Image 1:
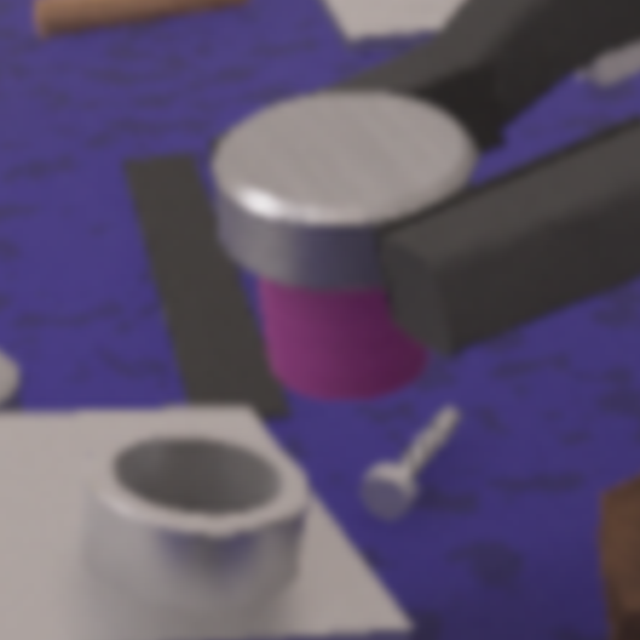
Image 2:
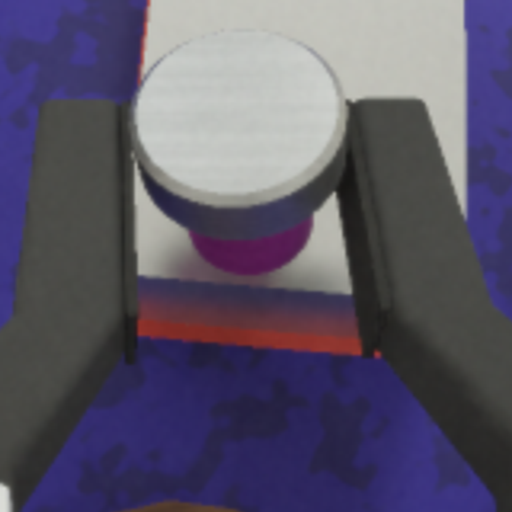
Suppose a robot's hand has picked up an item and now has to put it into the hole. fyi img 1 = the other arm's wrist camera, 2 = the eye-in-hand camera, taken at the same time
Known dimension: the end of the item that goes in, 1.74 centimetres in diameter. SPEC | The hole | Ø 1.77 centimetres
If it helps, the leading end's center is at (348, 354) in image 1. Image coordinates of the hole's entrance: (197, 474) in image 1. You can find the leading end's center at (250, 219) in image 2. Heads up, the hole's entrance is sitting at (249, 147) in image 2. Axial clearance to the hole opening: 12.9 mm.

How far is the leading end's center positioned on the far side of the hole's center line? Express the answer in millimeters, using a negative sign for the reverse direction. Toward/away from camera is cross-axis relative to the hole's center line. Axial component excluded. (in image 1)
6.0
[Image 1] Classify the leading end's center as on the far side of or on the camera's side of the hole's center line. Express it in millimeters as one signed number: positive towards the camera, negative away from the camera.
-6.0
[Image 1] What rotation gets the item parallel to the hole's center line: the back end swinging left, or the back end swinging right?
Right
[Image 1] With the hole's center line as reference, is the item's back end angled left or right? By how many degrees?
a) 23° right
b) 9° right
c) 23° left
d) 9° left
d
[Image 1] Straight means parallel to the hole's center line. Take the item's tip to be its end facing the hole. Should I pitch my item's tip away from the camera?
No.
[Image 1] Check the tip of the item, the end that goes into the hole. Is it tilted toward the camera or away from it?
Away from it
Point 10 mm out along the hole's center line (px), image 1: (208, 386)
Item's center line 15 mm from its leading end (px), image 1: (345, 228)
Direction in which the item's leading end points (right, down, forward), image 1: [0.10, 0.81, 0.57]
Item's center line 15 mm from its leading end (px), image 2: (242, 153)
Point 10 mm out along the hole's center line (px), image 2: (254, 120)
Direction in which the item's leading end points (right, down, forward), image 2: [0.19, 0.58, 0.79]
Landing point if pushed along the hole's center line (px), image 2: (244, 247)
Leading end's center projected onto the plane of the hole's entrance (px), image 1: (331, 466)
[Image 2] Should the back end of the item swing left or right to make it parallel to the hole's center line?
Right
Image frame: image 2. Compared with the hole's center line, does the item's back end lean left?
Yes
